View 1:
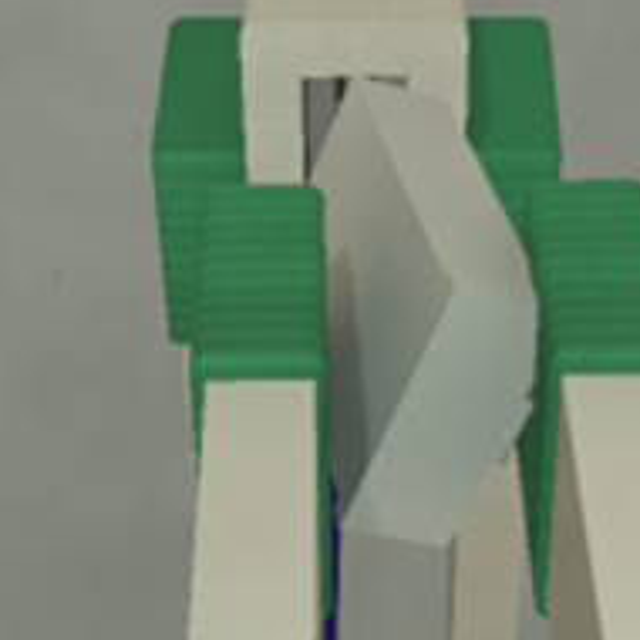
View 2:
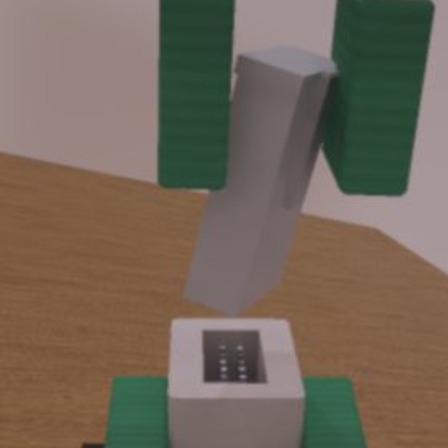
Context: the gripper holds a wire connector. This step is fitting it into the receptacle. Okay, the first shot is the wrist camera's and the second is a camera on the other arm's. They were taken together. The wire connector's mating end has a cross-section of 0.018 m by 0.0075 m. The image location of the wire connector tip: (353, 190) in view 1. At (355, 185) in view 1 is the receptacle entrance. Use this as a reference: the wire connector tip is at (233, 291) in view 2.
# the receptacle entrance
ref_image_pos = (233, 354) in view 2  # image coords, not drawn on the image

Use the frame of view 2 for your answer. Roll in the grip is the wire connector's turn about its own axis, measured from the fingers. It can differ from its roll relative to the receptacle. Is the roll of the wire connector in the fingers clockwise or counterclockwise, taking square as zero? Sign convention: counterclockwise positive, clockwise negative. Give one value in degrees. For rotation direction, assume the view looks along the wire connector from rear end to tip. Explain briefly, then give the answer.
Across its tip, its midline runs from (208, 281) to (258, 300)
Square in the fingers, that would run from (206, 284) to (260, 297)
So it's rolled about 23° clockwise
Answer: -23
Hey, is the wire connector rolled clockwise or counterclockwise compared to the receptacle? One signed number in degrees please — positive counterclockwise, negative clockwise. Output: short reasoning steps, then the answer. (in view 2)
Across its tip, its midline runs from (208, 281) to (258, 300)
Matched to the receptacle, that would run from (206, 284) to (260, 297)
So it's rolled about 22° clockwise
Answer: -22
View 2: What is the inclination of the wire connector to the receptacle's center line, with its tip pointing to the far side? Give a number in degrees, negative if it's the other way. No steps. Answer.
2
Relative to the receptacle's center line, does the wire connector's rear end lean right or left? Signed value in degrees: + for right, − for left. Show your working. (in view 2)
Tip at (233, 291)
20 mm back along its center line: (274, 139)
If it were straight, that would be at (237, 133)
The difference has a component of 37.2 px right
At about 8.1 px/mm, that's 37.2 / 8.1 = 4.6 mm
Its rear end leans asin(4.6 / 20) = 13° that way, so its tip points left
Answer: 13
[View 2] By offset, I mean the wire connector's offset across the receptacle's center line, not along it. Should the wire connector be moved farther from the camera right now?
No
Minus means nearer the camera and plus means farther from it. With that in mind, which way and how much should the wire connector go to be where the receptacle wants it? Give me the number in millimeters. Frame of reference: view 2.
-3.8 mm
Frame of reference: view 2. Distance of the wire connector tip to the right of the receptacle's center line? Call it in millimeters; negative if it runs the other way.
-0.2
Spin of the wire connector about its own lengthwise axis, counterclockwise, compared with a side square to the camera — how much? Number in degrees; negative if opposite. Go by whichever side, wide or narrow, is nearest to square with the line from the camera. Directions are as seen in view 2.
-15
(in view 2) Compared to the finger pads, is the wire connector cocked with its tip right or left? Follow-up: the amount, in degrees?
left, 12°
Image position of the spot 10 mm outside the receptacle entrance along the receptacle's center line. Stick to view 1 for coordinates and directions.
(353, 250)
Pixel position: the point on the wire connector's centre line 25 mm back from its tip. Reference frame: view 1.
(435, 384)
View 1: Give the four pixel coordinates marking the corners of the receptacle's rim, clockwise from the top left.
(300, 76), (408, 76), (406, 287), (306, 287)
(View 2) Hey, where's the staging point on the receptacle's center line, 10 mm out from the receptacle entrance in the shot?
(234, 282)
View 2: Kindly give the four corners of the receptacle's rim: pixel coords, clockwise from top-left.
(202, 329), (259, 330), (267, 383), (203, 383)
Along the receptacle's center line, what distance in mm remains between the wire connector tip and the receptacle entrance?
7.6 mm
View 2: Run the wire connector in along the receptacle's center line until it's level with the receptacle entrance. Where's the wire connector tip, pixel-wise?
(232, 344)
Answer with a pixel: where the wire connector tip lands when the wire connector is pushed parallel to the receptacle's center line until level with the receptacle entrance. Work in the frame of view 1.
(355, 142)
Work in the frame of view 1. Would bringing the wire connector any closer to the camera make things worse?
Yes
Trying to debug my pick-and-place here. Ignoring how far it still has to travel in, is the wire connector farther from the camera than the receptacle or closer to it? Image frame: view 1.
Closer
